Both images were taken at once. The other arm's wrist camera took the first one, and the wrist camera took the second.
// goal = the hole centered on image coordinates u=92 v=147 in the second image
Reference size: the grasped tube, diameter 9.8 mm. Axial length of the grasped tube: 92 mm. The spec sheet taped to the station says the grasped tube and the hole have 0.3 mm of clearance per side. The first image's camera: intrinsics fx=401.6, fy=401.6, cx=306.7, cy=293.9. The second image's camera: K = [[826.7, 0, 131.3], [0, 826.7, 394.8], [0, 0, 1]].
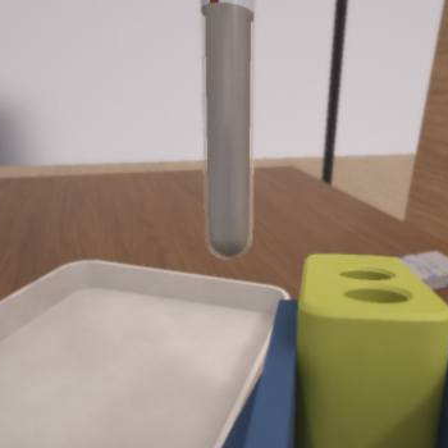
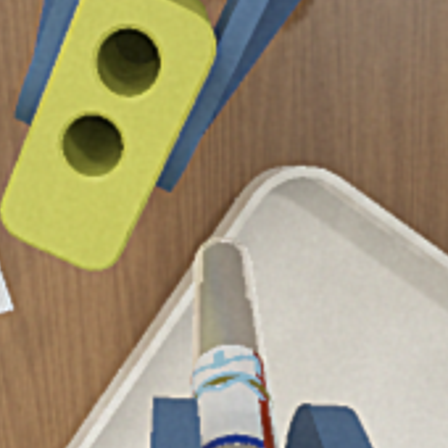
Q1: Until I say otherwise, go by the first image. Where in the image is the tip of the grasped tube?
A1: (228, 259)
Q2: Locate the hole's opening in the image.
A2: (365, 272)
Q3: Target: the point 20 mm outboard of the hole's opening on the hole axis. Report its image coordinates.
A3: (373, 165)
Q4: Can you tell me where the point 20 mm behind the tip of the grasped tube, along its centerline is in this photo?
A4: (228, 161)
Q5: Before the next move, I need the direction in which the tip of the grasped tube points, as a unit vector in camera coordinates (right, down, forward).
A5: [-0.05, 0.97, 0.25]
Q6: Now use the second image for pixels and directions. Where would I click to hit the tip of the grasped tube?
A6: (221, 255)
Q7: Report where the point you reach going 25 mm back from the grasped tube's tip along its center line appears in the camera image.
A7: (225, 313)
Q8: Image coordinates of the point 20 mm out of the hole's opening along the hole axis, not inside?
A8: (79, 177)
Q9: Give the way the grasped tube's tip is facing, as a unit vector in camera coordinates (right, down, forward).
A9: [0.07, -0.49, 0.87]
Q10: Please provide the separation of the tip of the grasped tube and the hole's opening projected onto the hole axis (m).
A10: 0.0002 m
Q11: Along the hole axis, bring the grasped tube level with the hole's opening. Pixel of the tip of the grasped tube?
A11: (221, 255)
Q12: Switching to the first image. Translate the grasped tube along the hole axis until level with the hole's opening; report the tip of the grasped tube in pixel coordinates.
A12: (228, 260)
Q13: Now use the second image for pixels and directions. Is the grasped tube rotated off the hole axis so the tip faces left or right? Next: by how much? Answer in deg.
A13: Right, 1°
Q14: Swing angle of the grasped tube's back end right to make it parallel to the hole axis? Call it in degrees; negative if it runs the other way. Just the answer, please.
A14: 1
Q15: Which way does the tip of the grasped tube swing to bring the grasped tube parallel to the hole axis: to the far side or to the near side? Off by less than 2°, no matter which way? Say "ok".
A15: ok
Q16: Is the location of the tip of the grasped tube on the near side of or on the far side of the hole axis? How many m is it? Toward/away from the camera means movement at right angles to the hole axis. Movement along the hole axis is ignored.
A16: Far side, 0.0168 m
